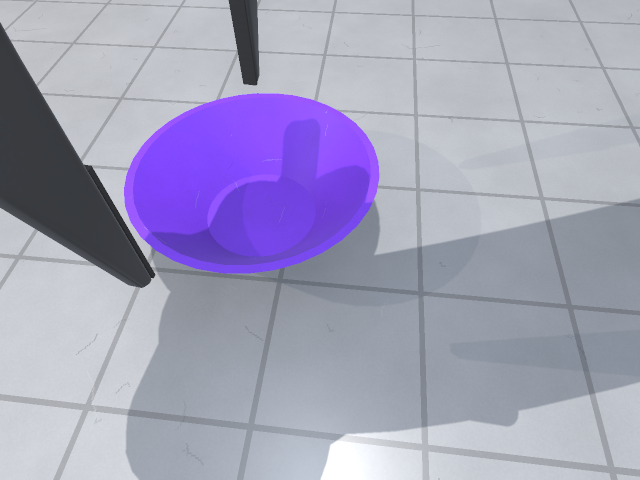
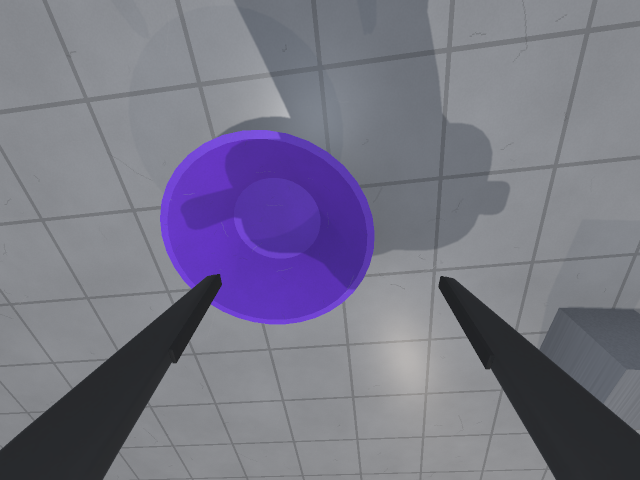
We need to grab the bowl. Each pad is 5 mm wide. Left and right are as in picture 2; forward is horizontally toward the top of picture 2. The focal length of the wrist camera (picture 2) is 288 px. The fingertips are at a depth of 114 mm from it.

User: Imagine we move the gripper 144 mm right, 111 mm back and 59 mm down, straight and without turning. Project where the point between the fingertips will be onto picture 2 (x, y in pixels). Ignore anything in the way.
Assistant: (523, 364)

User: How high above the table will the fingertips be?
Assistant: 4 mm

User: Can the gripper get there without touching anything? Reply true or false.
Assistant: false
